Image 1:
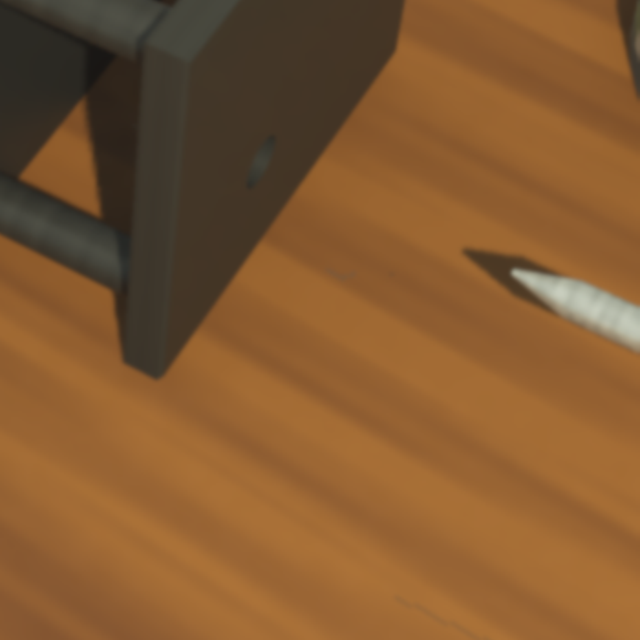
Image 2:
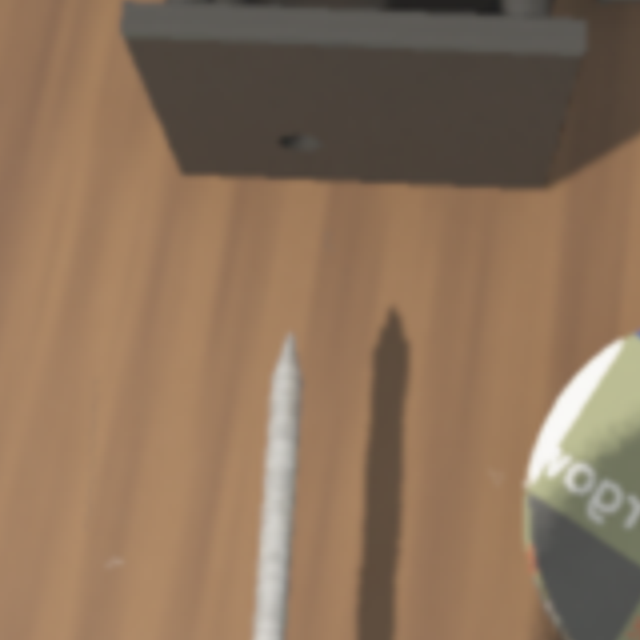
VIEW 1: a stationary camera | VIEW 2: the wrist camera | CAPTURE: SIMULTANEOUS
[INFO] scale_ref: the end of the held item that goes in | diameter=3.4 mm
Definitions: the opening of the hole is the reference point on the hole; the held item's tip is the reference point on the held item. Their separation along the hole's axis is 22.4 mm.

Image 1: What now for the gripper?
It's lined up and straight, so push it straight in.
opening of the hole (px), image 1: (261, 162)
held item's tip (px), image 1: (512, 271)
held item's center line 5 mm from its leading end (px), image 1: (571, 299)
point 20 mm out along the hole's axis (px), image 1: (482, 263)
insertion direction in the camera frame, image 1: [-0.81, -0.39, 0.44]
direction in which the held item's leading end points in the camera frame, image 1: [-0.81, -0.40, 0.43]
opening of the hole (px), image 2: (299, 142)
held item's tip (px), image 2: (290, 334)
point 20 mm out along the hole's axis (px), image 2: (287, 313)
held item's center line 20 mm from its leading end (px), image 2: (277, 520)
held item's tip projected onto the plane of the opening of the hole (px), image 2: (304, 142)
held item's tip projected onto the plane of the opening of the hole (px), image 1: (264, 157)
